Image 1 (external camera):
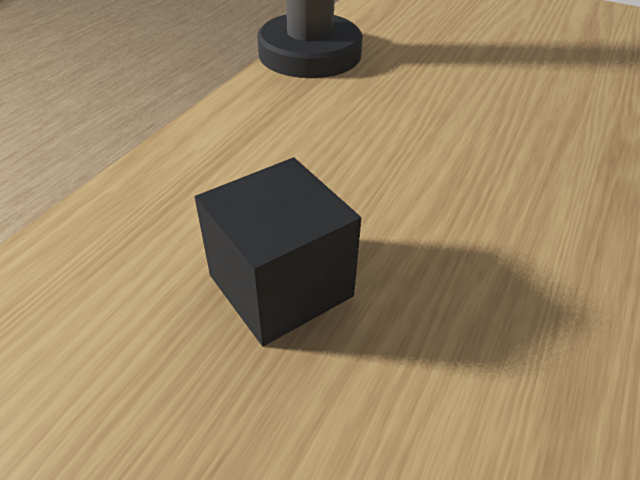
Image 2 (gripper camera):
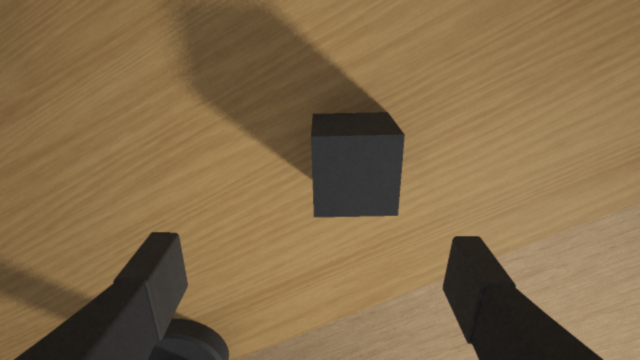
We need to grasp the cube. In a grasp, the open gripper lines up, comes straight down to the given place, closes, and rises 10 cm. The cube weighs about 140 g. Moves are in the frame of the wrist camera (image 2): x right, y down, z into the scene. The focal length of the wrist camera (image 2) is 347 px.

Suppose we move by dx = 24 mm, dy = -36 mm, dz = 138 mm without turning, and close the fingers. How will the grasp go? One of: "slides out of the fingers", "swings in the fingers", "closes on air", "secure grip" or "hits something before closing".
secure grip
